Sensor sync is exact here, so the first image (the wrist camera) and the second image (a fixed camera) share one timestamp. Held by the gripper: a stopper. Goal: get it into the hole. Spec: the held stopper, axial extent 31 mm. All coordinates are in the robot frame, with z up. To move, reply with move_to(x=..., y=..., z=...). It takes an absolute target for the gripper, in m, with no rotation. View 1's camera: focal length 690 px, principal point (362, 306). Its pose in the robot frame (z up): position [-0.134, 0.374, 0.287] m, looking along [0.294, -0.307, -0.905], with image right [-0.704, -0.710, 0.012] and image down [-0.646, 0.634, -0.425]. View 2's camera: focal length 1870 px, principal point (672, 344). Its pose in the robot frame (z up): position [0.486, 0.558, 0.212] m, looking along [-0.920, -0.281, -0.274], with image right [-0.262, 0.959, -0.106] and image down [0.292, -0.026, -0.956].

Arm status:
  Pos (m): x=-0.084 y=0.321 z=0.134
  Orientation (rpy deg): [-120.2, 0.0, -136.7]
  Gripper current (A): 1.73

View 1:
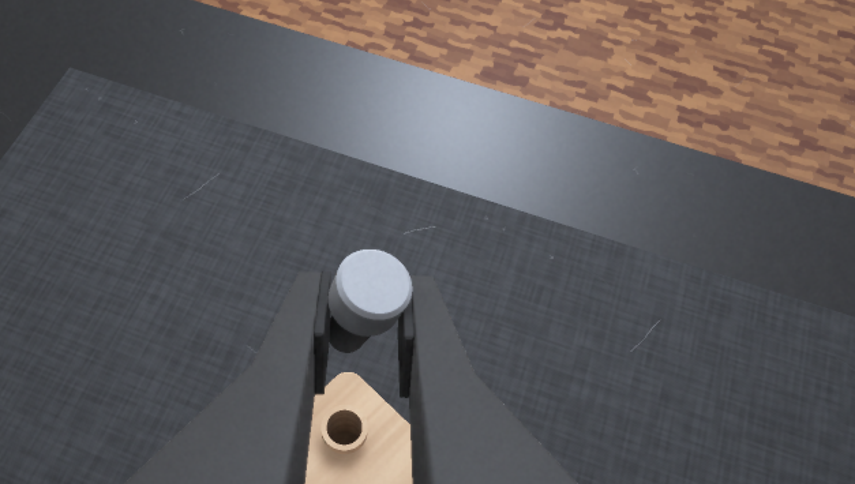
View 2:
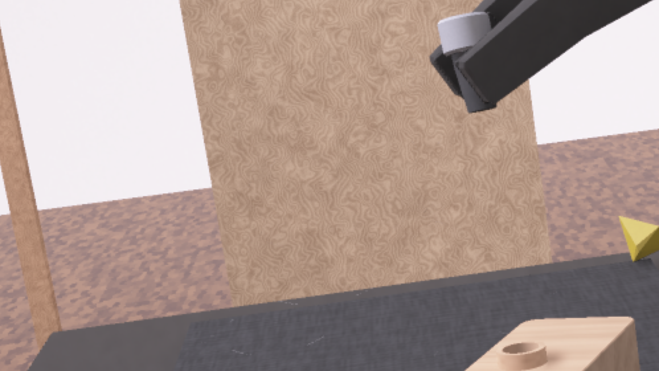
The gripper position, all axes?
x=-0.084 y=0.321 z=0.134
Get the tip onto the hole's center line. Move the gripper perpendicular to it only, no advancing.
move_to(x=-0.084, y=0.323, z=0.134)
